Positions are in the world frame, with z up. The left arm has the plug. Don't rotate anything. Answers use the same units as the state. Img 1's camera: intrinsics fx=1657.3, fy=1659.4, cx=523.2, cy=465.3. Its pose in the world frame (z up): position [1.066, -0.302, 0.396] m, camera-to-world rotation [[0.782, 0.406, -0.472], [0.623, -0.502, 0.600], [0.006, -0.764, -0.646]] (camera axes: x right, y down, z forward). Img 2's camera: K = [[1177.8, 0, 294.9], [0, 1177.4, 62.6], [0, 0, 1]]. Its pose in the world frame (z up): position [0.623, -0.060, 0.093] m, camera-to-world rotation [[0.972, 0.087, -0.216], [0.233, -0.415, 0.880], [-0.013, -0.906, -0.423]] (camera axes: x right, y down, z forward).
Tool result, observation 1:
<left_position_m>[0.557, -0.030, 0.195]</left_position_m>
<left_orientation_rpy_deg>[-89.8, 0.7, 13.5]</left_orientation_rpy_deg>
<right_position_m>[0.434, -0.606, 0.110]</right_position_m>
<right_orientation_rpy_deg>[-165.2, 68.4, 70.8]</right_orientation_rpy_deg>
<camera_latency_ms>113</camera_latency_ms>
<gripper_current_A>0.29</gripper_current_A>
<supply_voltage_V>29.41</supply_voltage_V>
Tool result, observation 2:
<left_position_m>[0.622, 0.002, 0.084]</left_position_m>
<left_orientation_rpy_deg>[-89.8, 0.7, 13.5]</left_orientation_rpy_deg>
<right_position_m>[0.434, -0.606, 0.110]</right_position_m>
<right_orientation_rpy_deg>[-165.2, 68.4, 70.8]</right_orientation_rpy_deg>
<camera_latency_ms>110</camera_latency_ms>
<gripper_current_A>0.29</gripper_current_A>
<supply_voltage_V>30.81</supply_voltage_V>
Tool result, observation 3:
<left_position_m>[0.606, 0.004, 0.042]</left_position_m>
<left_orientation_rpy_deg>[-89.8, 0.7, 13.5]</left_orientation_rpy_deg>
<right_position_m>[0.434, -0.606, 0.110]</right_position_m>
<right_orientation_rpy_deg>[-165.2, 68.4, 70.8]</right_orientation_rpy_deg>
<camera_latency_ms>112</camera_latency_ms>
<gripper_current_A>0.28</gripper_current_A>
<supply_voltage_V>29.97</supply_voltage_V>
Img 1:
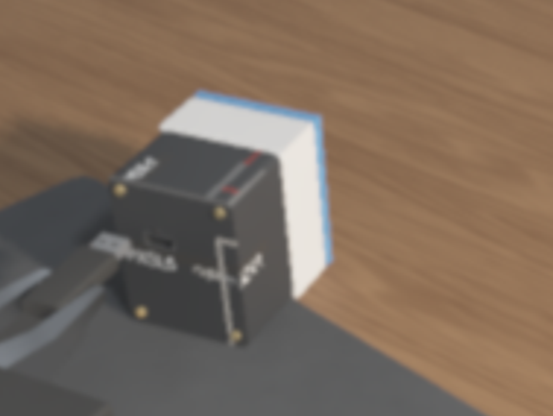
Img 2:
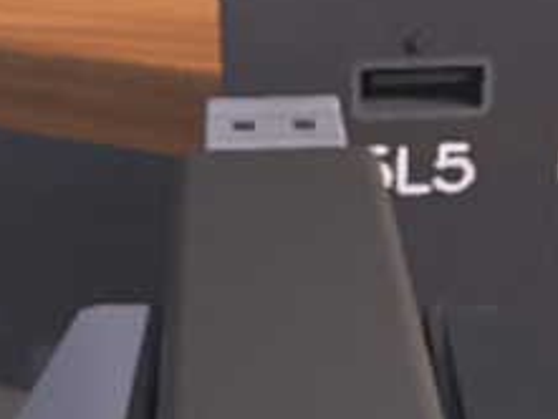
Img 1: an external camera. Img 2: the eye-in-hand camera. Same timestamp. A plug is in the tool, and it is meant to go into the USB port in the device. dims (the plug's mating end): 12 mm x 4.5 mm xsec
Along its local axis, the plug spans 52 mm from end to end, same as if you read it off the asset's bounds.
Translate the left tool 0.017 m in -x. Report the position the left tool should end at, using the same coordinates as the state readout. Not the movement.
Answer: [0.589, 0.004, 0.042]
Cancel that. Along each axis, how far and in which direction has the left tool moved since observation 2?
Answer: [-0.016, 0.002, -0.042]
